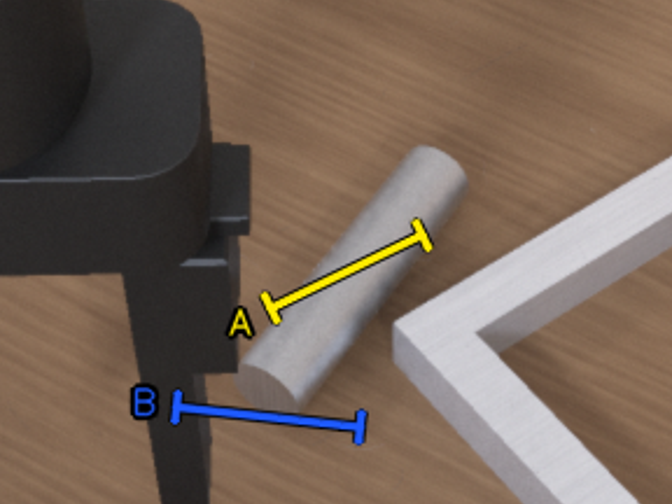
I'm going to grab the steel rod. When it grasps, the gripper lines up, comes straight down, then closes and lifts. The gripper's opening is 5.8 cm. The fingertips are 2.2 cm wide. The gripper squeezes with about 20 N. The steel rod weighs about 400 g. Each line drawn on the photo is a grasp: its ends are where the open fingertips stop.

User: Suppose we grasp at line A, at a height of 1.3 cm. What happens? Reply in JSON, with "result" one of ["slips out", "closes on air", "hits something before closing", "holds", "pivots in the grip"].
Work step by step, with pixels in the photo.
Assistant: Open fingertips: [270, 308] and [422, 235]
Way in: a finger hits the steel rod at [409, 192].
Answer: {"result": "hits something before closing"}
